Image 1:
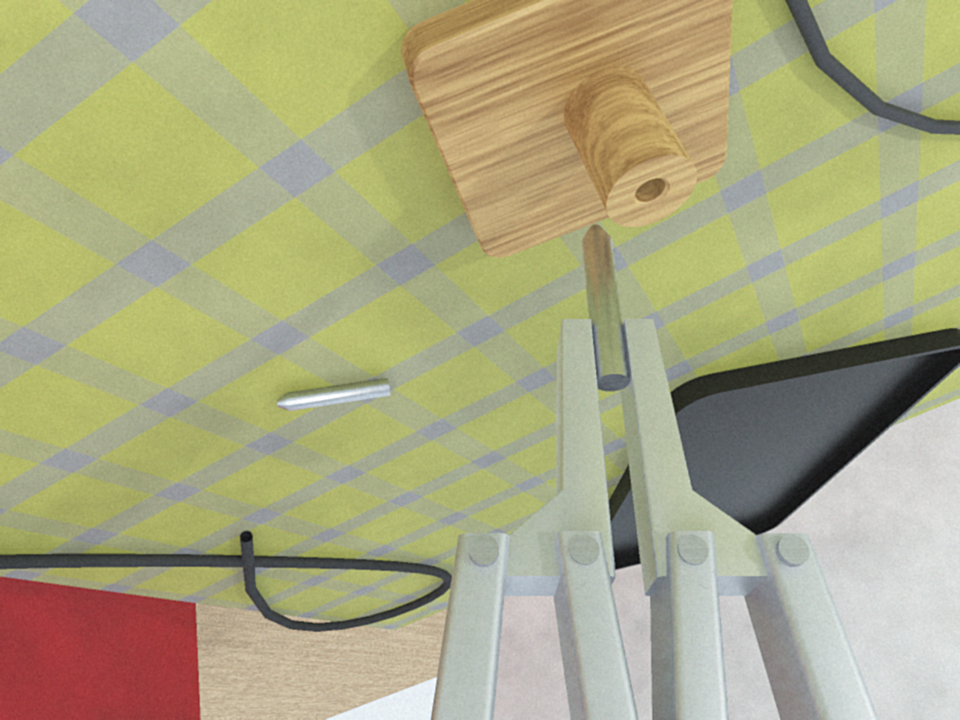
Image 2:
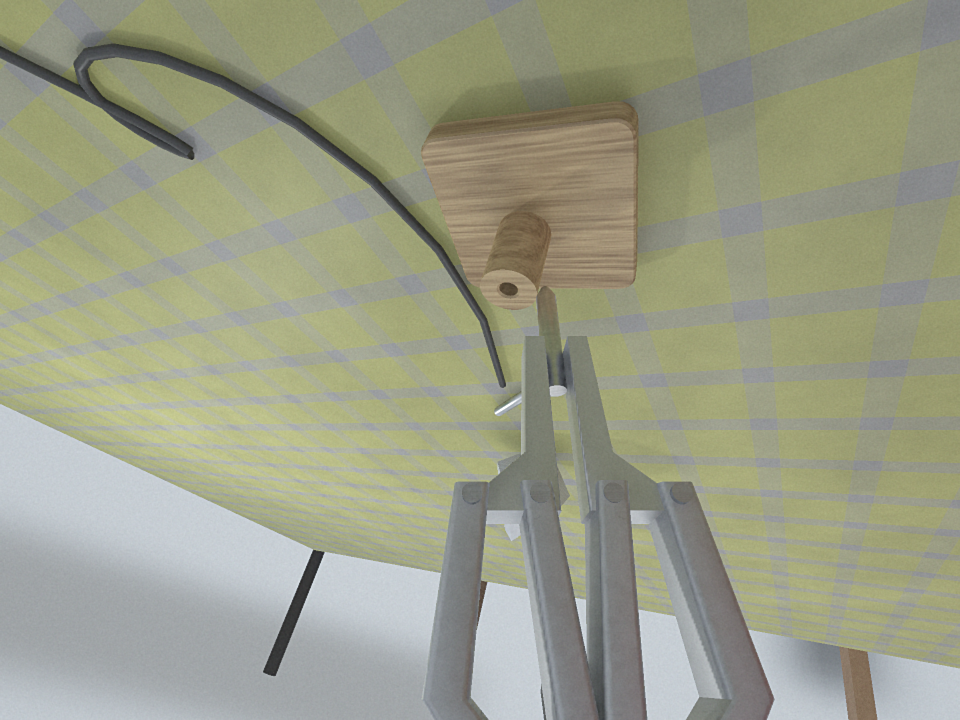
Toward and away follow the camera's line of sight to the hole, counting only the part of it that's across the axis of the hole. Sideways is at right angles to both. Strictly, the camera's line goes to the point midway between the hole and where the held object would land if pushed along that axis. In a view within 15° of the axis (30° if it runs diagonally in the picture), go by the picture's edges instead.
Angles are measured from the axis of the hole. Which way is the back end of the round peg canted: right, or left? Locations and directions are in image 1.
It's canted left.

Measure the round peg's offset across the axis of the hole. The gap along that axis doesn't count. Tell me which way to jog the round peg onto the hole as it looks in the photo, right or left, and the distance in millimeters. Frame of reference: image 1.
Right, 13.2 millimeters

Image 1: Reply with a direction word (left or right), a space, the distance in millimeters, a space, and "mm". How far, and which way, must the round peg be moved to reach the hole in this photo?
right 13.2 mm
